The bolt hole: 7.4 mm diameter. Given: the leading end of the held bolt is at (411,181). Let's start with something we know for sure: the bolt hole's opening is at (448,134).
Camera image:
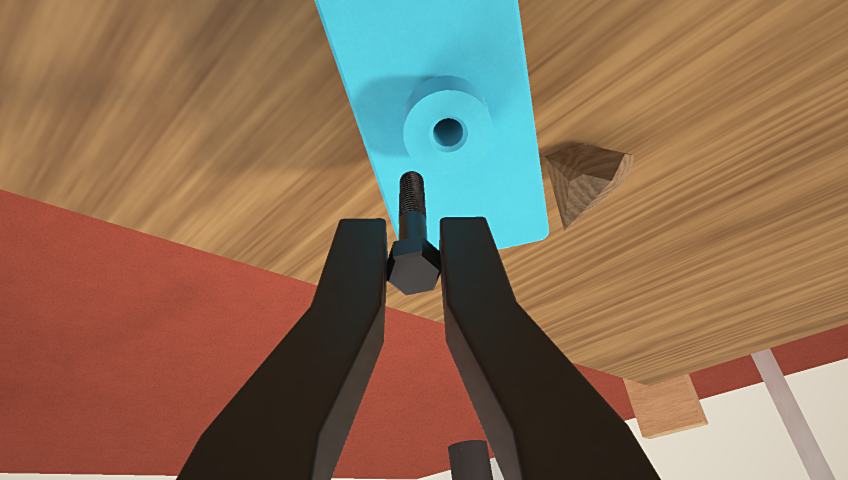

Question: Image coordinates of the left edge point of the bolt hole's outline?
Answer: (433,135)

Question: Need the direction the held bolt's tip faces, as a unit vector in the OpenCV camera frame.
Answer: [-0.03, -0.57, 0.82]

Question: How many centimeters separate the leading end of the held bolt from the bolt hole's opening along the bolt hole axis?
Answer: 0.7 cm

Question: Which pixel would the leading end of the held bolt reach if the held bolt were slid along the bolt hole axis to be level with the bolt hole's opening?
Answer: (411,168)

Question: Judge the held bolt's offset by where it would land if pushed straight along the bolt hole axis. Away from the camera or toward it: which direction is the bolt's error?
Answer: Away from the camera.

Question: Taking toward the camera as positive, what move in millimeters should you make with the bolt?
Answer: 8 mm

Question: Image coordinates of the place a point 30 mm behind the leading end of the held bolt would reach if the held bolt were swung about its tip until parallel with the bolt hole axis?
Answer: (412,257)
